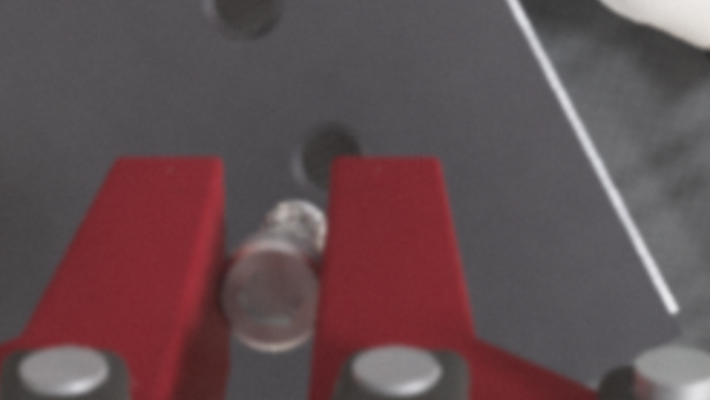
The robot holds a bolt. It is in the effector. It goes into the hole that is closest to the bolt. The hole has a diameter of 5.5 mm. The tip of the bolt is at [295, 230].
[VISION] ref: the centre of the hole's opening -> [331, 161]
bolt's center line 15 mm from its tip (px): [278, 277]
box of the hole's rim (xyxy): [301, 131, 362, 191]
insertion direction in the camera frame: [0.00, -0.20, 0.98]

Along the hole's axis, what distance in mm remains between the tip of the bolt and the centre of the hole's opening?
Can't tell exactly when looking along the axis: roughly 25 to 46 mm. A look from the side would settle it.
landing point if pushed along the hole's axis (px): [314, 173]
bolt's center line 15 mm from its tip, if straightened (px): [283, 268]

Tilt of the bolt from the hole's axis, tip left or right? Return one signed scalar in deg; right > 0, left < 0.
1

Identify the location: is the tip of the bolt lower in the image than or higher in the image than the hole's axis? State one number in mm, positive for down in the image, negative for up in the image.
1.1

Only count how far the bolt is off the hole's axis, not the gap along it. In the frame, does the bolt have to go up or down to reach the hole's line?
It has to go up in the frame.

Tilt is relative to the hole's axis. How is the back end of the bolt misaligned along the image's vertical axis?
Tilted down

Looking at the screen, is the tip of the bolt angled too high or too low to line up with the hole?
Too high
